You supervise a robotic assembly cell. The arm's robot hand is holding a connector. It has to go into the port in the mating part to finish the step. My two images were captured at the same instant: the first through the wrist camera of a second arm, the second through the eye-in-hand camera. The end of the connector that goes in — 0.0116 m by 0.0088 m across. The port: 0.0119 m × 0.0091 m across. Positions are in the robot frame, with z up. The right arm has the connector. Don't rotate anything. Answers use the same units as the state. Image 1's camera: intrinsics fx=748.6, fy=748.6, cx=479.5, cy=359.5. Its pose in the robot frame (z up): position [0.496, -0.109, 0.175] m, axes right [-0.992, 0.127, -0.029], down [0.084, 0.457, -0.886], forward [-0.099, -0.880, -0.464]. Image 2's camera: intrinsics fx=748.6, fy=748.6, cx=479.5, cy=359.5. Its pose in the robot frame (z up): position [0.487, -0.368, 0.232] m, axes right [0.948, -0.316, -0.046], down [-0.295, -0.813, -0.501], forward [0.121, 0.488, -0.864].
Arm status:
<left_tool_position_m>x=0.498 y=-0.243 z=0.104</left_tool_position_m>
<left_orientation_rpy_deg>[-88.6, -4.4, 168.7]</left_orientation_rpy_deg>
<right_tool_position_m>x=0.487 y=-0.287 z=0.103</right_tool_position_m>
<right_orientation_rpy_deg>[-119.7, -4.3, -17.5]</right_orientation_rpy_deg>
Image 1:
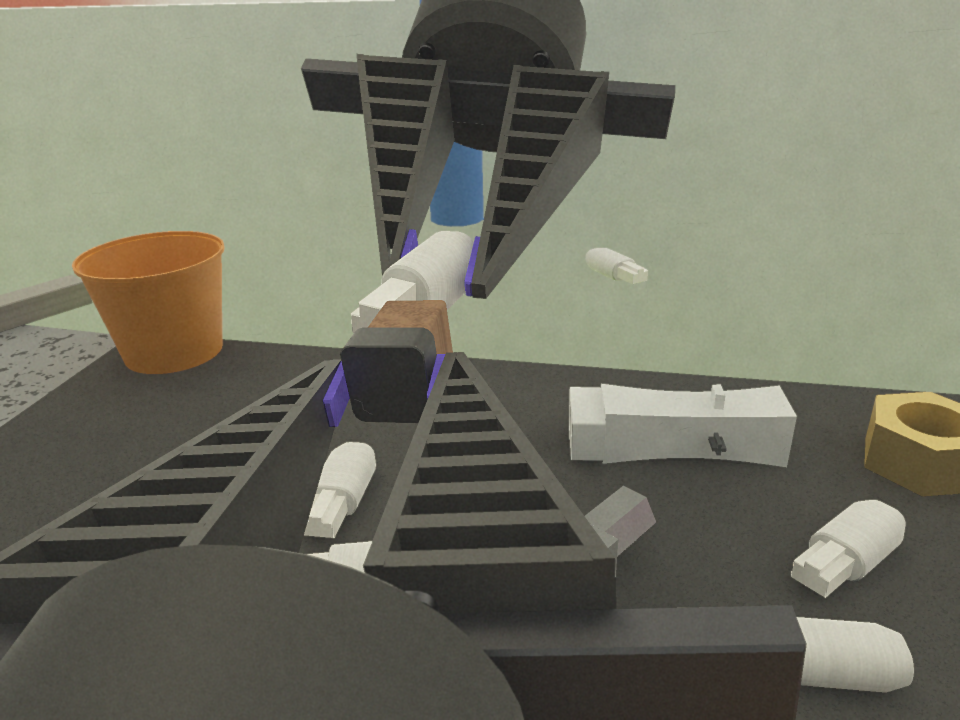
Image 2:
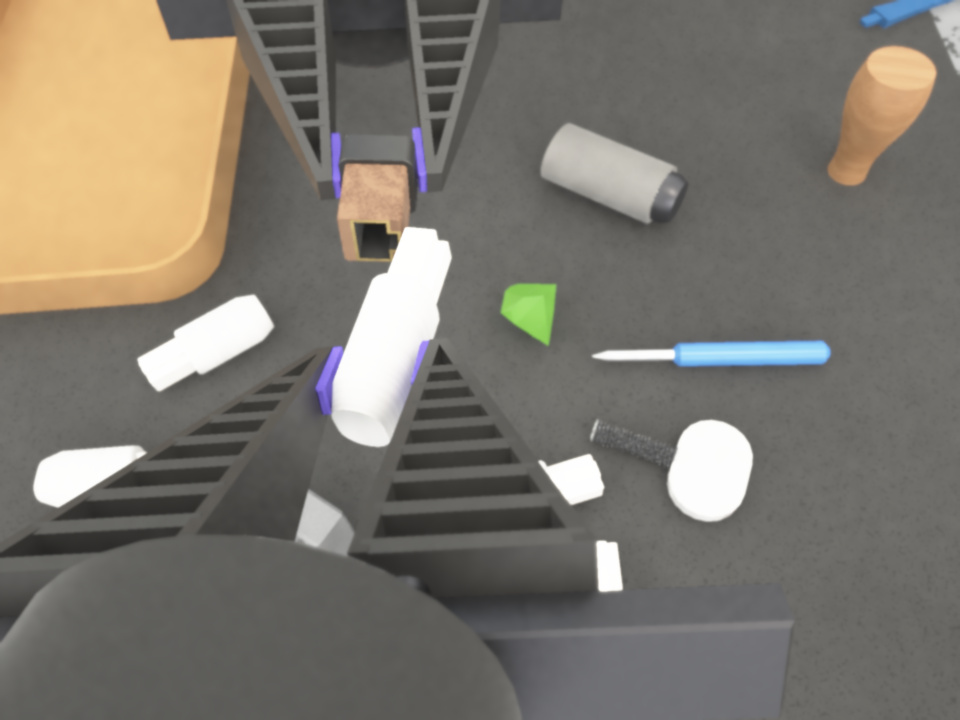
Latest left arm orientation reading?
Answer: [-88.6, -4.4, 168.7]
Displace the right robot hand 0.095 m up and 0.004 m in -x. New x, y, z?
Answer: x=0.483 y=-0.287 z=0.198
